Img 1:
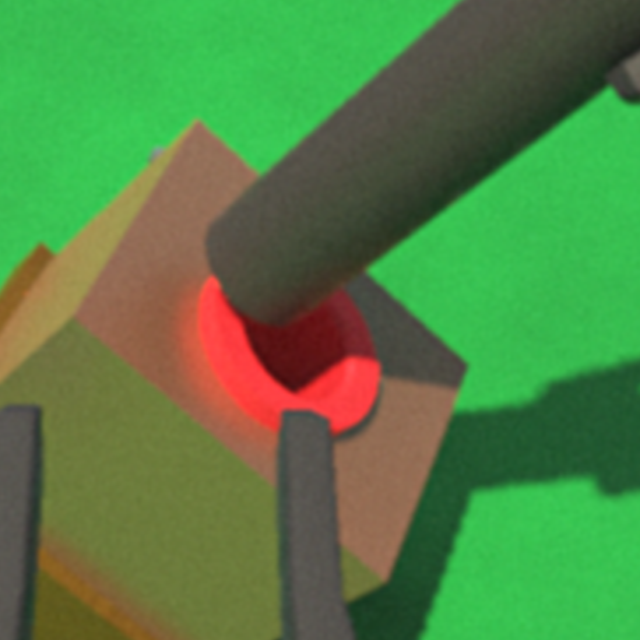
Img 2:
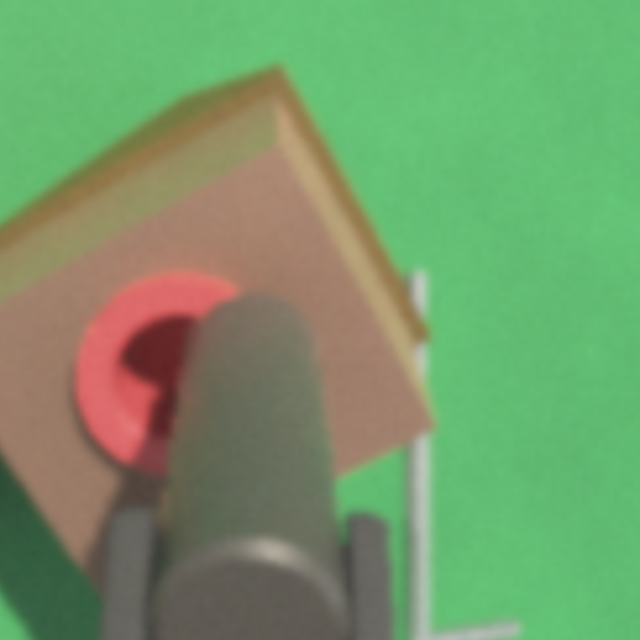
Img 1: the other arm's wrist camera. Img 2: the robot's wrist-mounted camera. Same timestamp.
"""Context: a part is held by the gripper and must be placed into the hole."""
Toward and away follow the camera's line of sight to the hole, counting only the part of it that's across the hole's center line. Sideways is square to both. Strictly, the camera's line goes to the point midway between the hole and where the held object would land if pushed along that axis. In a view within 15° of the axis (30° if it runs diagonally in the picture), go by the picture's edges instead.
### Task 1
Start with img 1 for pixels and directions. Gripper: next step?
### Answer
Shift the part 10 mm down in the image and 3 mm away from the camera. Then guide it straight in.
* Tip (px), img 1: [254, 270]
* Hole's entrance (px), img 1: [299, 336]
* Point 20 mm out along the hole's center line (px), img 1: [406, 256]
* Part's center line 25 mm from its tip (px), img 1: [390, 159]
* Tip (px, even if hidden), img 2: [252, 354]
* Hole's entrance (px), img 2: [179, 382]
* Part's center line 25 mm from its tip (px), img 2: [251, 432]
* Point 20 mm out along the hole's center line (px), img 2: [170, 444]
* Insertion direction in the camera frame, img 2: [0.03, -0.49, 0.87]
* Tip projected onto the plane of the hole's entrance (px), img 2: [252, 346]
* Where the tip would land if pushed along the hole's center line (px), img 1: [240, 282]
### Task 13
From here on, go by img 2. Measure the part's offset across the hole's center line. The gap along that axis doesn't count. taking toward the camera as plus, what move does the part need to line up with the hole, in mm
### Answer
-5 mm
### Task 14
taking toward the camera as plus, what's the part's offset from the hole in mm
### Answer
+5 mm
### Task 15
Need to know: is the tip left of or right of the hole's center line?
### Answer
Right
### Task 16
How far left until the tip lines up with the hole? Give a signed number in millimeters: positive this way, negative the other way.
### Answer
9
